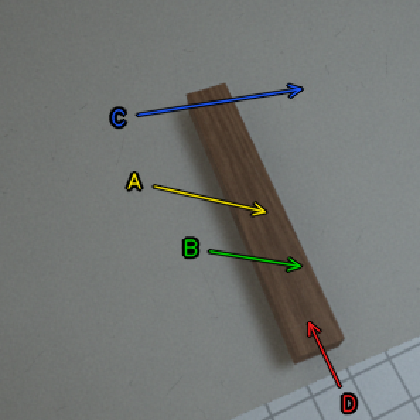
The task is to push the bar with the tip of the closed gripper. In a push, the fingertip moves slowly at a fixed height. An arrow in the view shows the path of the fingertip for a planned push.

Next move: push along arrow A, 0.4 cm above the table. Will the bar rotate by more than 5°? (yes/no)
yes
